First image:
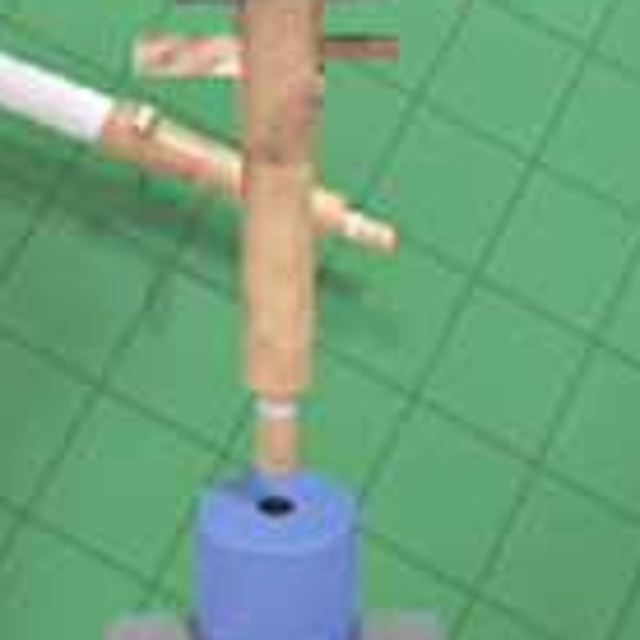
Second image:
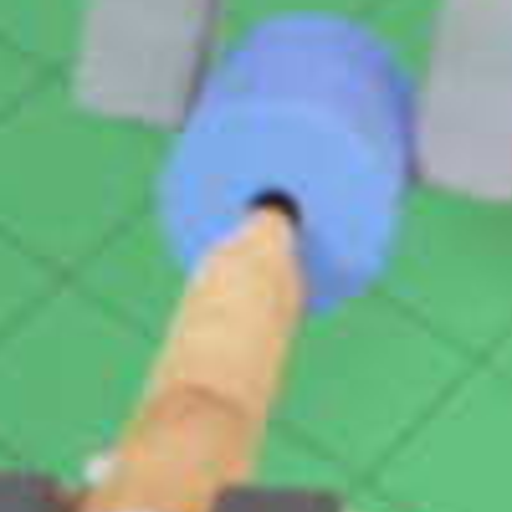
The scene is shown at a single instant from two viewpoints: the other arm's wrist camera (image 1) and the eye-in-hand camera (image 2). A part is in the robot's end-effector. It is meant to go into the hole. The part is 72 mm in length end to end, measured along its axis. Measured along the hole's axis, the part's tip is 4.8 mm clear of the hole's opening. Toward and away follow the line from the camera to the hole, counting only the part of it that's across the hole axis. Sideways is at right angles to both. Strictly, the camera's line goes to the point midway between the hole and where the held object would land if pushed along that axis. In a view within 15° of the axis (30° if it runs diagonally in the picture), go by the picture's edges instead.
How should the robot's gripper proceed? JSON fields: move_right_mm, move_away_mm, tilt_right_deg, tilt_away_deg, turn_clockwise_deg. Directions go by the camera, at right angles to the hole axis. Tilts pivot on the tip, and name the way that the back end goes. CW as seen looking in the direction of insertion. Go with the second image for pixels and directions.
{"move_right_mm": 0.0, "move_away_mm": 0.1, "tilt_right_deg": 0, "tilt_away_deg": 0, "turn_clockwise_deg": 0}
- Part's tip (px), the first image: (276, 465)
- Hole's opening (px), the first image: (276, 506)
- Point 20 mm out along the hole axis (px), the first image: (277, 327)
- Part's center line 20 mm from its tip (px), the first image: (277, 283)
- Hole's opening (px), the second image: (274, 213)
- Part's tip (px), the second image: (266, 234)
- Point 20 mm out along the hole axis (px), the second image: (235, 319)
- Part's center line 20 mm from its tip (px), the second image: (225, 346)
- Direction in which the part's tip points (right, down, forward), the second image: [-0.03, -0.46, 0.89]
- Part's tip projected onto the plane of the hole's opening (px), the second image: (274, 211)
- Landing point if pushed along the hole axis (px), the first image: (276, 507)
